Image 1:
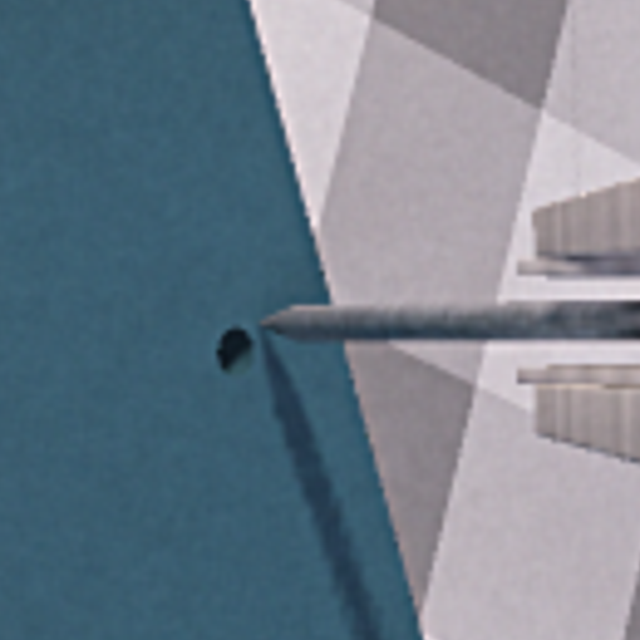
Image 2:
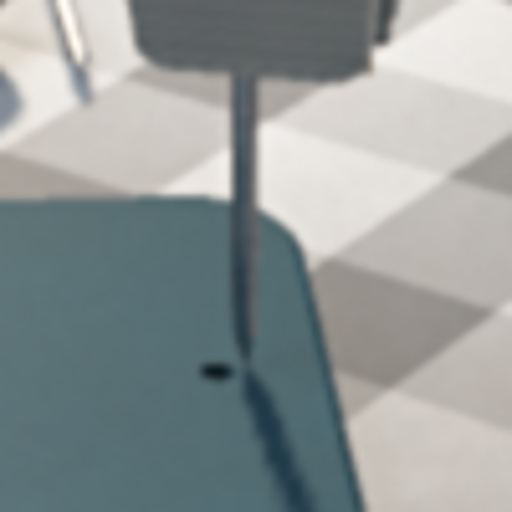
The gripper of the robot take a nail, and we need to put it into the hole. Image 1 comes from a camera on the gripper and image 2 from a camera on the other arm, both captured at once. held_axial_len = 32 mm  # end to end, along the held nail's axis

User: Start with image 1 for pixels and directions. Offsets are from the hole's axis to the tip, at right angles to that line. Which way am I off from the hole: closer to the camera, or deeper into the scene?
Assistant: Deeper into the scene.
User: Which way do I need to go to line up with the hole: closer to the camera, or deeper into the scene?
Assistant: Closer to the camera.
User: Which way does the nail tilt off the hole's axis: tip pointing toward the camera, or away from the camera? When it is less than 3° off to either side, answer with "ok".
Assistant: ok
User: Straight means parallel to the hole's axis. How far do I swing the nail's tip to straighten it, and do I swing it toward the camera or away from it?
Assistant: 2°, toward the camera
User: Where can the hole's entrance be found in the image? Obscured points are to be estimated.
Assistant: [236, 352]
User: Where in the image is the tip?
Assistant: [261, 323]
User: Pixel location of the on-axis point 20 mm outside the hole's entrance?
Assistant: [539, 354]
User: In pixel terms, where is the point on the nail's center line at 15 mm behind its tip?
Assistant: [475, 321]
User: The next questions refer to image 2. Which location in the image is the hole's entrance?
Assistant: [217, 371]
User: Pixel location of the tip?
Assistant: [245, 363]
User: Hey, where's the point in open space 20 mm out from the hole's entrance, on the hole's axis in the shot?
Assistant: [227, 105]
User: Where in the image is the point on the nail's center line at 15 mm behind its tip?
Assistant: [245, 164]
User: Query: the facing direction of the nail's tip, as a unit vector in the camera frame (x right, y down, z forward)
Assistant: [0.09, 0.86, 0.50]
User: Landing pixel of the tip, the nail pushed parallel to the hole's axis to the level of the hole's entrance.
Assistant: [245, 365]
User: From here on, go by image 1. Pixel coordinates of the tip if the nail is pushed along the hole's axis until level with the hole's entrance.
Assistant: [259, 323]
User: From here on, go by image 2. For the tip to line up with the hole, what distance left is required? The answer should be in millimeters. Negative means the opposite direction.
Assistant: 1.9
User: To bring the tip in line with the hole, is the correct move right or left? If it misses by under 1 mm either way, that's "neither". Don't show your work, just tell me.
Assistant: Left
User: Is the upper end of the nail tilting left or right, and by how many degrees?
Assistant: Left, 2 degrees
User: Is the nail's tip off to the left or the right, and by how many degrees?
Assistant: The right, 2°
